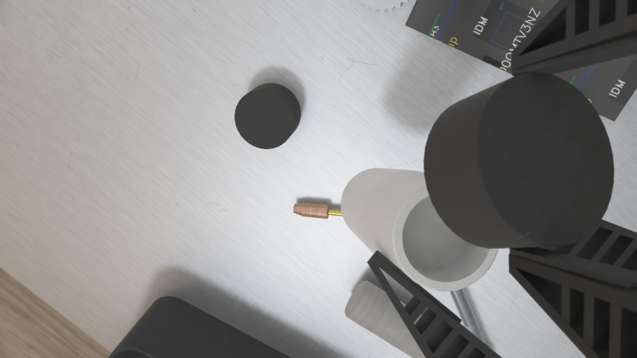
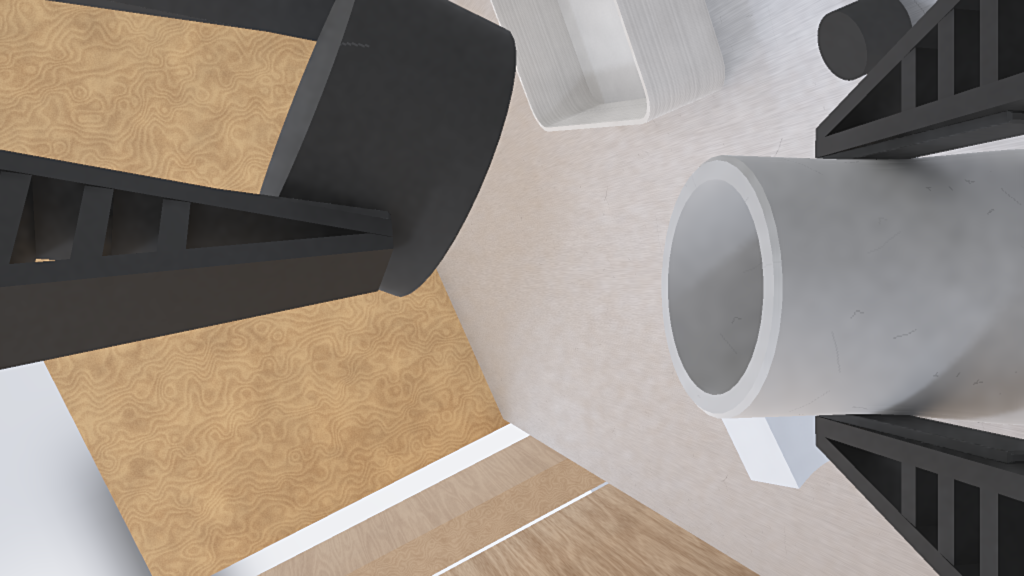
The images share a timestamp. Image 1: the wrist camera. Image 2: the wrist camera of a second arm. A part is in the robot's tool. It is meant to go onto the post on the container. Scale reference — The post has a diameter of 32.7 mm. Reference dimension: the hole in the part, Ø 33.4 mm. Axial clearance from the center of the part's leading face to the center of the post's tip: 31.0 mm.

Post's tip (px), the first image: (447, 237)
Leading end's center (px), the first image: (488, 171)
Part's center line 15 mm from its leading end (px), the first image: (533, 161)
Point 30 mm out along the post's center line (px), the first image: (482, 253)
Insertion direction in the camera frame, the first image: [-0.07, -0.03, 1.00]
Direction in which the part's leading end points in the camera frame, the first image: [-0.38, 0.14, 0.91]
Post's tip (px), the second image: (710, 287)
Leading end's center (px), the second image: (448, 163)
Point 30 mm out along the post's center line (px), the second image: (473, 286)
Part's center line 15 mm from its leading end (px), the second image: (339, 116)
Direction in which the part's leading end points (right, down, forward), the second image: [0.87, 0.34, 0.36]
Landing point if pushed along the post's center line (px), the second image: (672, 171)
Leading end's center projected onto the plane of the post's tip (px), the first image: (450, 169)

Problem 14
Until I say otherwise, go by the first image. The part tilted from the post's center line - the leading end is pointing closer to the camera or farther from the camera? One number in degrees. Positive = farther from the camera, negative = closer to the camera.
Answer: -16

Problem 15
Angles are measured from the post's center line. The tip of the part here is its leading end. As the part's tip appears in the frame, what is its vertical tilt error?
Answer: Tip tilted down

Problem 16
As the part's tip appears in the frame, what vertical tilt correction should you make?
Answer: Tip tilted up

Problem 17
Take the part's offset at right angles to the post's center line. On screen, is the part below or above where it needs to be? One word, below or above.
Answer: above

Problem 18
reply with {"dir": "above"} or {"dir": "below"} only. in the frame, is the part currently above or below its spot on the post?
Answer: {"dir": "above"}
